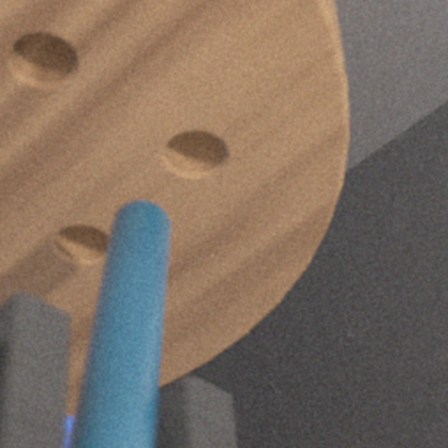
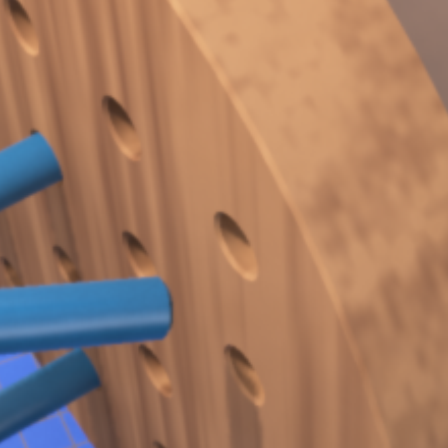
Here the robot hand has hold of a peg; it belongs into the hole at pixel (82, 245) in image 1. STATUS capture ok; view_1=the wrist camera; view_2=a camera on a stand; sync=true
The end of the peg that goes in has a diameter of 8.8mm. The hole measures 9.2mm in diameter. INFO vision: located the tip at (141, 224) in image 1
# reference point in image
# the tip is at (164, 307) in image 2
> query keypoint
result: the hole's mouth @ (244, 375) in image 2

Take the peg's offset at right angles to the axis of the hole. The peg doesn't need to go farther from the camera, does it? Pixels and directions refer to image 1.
Yes, it does.
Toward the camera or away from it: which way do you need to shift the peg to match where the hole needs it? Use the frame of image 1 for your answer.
Away
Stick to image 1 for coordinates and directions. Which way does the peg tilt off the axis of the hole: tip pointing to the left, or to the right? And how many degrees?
3° right
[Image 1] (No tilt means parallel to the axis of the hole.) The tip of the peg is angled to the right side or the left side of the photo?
It is angled to the right side.
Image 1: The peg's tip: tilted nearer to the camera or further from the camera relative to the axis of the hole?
Further
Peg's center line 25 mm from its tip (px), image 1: (129, 312)
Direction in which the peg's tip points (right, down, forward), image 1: [0.08, -0.37, 0.92]
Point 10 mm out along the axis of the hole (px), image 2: (188, 407)
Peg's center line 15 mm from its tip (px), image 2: (59, 316)
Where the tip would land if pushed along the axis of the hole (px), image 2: (225, 273)
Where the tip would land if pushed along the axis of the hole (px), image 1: (143, 174)
